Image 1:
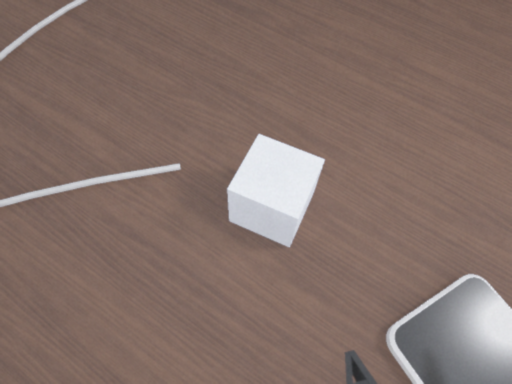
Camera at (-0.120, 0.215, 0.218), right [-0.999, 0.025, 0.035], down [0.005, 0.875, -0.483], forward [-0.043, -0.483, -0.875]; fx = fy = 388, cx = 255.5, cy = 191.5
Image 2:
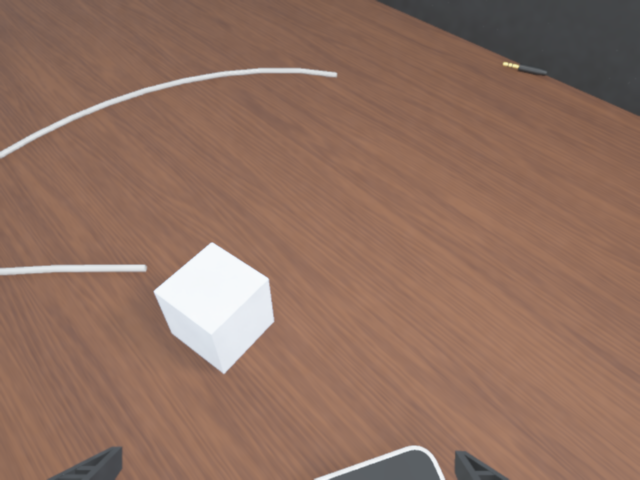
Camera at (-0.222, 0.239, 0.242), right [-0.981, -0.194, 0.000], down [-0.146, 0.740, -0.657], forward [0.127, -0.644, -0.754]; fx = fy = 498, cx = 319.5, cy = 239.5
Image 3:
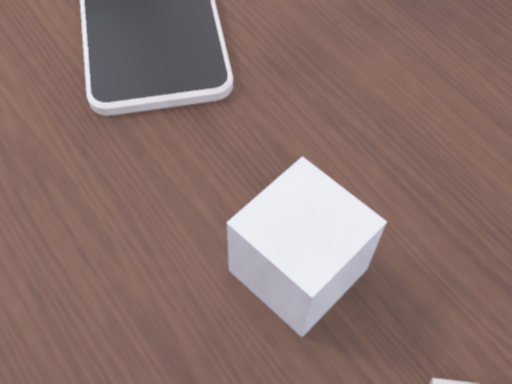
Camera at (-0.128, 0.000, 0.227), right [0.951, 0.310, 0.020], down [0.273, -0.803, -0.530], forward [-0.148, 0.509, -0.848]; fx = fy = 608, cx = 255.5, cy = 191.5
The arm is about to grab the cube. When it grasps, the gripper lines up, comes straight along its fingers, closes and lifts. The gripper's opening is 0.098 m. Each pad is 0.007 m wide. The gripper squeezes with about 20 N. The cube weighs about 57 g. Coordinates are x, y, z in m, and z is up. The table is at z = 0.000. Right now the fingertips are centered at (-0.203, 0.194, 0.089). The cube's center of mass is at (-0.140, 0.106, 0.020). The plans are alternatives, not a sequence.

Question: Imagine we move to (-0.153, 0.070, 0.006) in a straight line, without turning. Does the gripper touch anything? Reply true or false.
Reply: true

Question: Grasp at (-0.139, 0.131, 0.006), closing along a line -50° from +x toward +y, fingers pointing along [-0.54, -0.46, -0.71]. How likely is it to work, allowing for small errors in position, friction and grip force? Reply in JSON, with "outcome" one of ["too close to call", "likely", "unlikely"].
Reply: {"outcome": "unlikely"}

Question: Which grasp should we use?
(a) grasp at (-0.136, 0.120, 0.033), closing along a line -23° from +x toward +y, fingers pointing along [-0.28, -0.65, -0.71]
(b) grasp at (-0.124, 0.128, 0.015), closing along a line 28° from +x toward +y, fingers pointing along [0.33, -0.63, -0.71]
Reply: (a)
